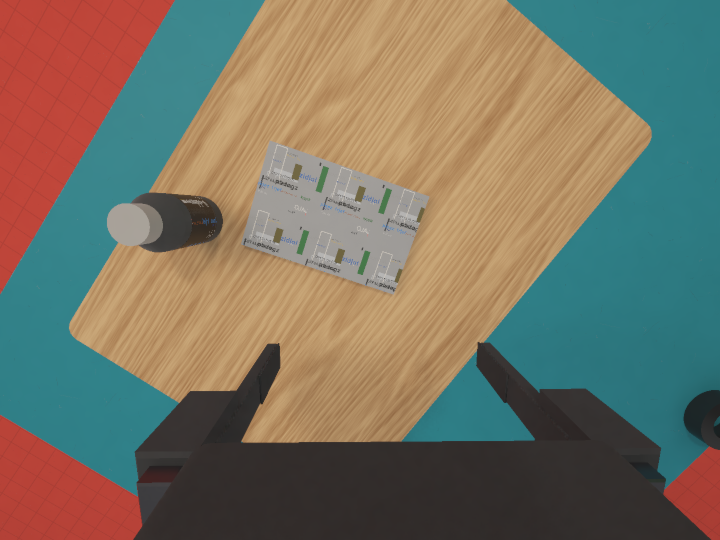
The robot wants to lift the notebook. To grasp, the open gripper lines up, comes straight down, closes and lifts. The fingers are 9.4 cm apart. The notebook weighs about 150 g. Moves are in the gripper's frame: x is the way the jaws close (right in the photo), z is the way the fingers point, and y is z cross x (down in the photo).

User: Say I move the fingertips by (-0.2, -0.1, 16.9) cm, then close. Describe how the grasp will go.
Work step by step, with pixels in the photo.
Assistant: Open fingertips: (317, 280) and (414, 279)
Their height above the table: 0.8 cm
Way in: clear.
The fingers overlap it by 0.5 cm from their tips.
They meet a corner or a slope.
That's too steep for friction to hold.
Answer: It slips out as the fingers close.

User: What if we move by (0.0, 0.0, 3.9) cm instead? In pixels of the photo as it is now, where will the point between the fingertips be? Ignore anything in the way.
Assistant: (374, 326)

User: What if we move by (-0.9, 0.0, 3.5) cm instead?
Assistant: (360, 329)

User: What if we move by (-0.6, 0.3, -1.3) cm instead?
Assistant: (366, 374)

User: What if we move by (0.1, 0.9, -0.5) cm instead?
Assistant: (381, 376)

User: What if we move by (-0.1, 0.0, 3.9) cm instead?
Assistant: (373, 327)

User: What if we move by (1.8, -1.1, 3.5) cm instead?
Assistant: (405, 311)

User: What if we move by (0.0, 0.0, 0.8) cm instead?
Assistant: (377, 347)

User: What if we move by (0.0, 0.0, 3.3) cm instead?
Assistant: (375, 330)
